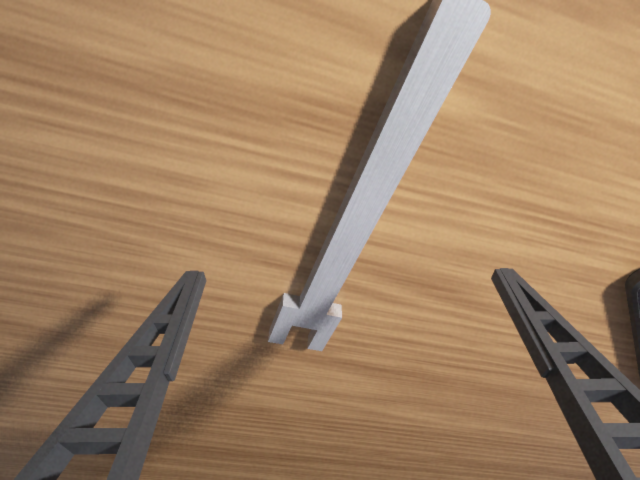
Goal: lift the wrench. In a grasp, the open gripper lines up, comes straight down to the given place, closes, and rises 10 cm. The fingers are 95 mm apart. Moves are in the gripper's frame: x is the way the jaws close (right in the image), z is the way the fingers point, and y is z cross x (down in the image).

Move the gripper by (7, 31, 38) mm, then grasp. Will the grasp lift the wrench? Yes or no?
Yes

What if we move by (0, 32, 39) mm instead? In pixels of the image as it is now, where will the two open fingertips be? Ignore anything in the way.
(239, 261) and (439, 259)
